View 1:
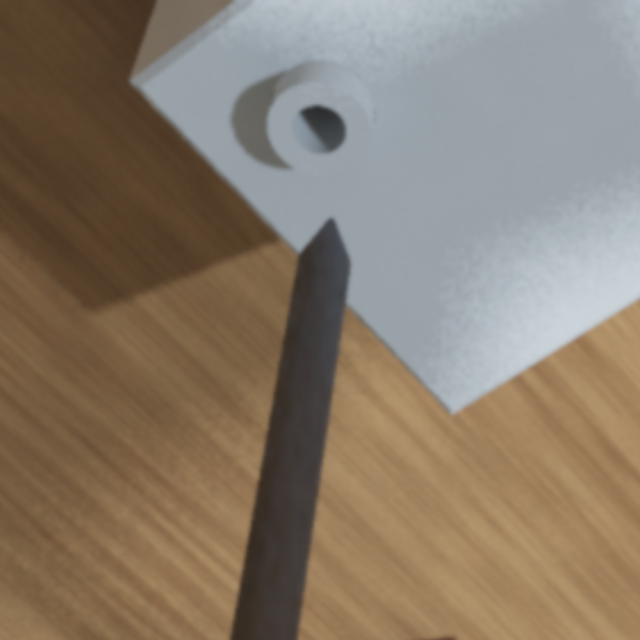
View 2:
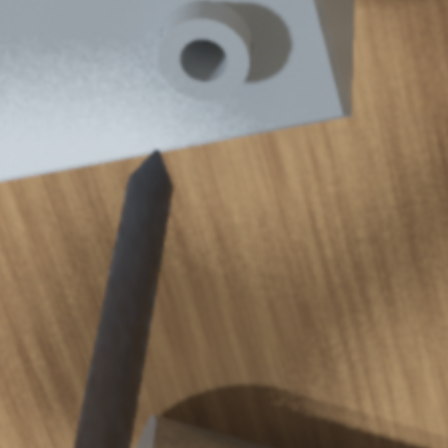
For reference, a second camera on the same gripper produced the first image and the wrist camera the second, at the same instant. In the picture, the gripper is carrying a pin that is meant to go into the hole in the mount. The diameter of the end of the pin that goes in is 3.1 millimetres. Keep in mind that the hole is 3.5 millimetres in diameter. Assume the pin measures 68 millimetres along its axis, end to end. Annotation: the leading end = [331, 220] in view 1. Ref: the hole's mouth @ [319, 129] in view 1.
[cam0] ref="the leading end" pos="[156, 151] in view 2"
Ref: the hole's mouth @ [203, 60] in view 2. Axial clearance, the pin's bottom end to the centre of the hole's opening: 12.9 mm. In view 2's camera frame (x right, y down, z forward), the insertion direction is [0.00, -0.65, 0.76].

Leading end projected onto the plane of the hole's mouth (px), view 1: [349, 116]
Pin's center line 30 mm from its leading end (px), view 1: [279, 543]
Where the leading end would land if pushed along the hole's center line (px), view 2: [172, 60]
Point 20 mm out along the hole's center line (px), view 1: [285, 299]
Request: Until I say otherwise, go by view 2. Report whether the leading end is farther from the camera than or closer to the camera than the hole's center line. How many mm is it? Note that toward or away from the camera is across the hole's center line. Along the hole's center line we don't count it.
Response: Farther, 0.5 mm
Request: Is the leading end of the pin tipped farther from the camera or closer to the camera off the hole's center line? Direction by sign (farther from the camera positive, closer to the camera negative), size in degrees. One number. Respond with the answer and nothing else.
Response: 0.7
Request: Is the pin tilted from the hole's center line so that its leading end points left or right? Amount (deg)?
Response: Right, 0.2°
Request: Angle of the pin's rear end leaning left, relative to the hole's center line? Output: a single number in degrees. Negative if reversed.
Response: 0.2
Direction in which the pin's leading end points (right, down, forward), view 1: [-0.01, -0.67, 0.74]
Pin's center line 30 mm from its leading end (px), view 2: [107, 422]
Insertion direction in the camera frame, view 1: [0.00, -0.66, 0.75]
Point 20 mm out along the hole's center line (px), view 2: [181, 207]
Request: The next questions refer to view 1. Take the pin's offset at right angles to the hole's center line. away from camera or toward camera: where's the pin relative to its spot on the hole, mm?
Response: toward camera, 1.4 mm
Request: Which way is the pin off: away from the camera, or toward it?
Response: toward
